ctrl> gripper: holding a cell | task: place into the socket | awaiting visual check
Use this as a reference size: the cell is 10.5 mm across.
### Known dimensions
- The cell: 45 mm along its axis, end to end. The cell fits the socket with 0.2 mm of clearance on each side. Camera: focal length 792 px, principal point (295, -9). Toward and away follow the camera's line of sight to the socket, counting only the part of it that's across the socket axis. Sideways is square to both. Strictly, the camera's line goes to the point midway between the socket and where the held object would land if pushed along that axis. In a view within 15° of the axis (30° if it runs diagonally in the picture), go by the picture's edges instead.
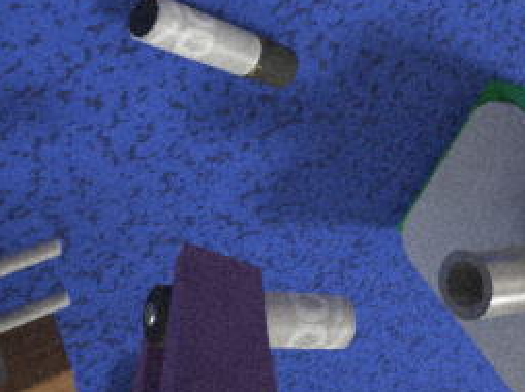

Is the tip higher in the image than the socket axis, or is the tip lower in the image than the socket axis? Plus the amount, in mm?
Lower, 4 mm
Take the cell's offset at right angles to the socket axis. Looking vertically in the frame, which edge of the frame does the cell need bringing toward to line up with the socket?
The top edge
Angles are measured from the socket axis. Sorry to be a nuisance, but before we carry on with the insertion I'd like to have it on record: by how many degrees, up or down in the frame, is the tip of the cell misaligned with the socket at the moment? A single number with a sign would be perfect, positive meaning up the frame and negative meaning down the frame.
-7.6°
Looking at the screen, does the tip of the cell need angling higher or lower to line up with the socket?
Higher
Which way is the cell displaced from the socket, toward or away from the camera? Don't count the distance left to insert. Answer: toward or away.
away
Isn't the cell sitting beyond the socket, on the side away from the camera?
Yes
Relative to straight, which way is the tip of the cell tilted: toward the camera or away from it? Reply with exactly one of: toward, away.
toward
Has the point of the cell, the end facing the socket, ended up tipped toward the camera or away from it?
Toward the camera
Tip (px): (341, 321)
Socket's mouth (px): (464, 284)
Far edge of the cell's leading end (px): (326, 323)
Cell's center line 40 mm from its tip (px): (174, 315)
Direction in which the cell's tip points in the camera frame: [0.80, 0.25, 0.54]
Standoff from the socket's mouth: 40 mm
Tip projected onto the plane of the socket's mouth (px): (460, 303)
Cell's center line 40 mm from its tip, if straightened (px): (181, 345)
